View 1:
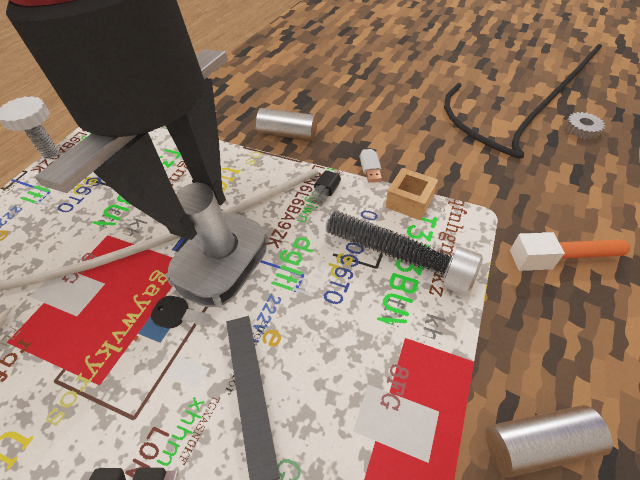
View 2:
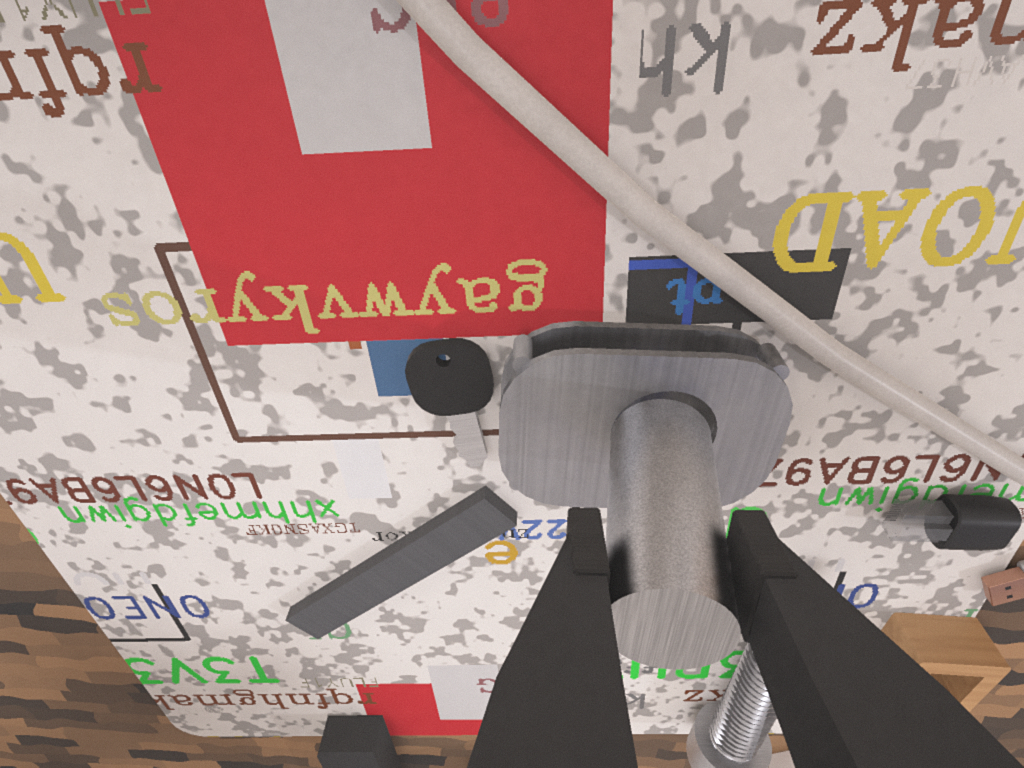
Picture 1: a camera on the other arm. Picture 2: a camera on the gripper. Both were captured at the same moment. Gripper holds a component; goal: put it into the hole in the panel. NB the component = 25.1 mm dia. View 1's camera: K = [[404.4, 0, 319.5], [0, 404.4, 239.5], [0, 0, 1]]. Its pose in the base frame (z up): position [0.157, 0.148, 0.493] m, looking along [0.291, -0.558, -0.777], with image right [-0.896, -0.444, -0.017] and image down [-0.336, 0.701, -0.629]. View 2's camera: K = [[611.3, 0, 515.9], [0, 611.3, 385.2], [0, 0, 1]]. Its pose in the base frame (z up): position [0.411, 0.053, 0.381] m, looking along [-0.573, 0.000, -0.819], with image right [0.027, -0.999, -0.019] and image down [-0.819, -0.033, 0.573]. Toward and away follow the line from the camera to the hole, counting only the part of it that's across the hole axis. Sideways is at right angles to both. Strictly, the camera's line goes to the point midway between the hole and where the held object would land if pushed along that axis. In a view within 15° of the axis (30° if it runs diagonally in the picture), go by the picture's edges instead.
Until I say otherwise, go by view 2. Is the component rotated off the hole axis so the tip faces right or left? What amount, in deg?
8° right

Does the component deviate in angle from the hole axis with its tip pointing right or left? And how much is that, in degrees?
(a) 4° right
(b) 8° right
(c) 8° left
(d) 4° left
b

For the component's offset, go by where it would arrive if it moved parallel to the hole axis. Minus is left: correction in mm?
1.1 mm

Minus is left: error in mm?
-1.1 mm

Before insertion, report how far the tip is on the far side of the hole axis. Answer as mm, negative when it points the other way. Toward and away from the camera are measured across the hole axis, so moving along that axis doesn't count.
-0.6
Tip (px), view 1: (217, 243)
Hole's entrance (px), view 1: (219, 244)
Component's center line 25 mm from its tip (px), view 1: (207, 225)
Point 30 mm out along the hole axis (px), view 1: (210, 217)
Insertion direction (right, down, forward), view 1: [0.02, 0.63, 0.78]
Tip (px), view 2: (660, 438)
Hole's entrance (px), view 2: (663, 434)
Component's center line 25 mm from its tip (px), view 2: (663, 509)
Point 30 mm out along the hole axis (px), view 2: (687, 520)
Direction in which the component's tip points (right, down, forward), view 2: [0.16, -0.58, 0.80]
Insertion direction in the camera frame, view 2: [0.02, -0.57, 0.82]
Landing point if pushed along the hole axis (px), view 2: (658, 433)
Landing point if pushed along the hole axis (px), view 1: (218, 245)

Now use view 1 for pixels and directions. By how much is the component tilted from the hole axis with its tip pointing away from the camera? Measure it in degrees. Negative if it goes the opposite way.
+6
